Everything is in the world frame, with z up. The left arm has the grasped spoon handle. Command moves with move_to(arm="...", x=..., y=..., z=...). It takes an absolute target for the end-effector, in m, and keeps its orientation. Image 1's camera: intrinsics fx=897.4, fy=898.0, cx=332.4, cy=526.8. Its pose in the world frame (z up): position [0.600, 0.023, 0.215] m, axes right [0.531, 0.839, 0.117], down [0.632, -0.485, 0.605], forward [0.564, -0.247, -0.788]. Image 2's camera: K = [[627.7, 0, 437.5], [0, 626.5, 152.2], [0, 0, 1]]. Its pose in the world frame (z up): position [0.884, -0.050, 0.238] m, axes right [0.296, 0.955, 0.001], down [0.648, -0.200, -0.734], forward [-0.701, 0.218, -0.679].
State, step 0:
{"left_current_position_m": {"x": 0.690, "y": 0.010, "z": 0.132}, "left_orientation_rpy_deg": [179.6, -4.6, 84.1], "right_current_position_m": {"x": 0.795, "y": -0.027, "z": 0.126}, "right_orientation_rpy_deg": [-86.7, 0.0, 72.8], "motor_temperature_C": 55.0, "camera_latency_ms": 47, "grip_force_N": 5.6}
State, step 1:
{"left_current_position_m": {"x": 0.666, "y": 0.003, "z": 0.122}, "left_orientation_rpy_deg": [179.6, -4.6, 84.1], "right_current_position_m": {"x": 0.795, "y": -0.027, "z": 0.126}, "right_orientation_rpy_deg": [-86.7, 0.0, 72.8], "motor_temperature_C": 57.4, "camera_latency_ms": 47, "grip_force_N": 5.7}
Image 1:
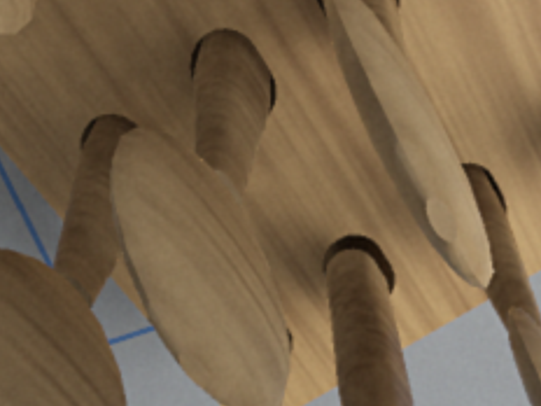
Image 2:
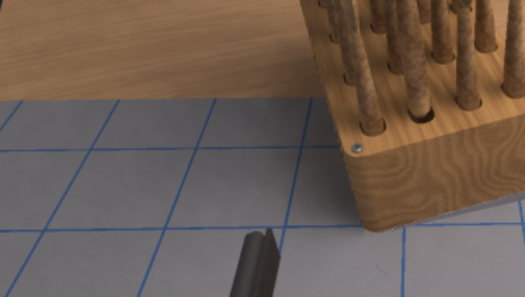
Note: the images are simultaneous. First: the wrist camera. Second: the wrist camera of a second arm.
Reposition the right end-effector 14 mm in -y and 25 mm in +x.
move_to(arm="right", x=0.820, y=-0.041, z=0.126)
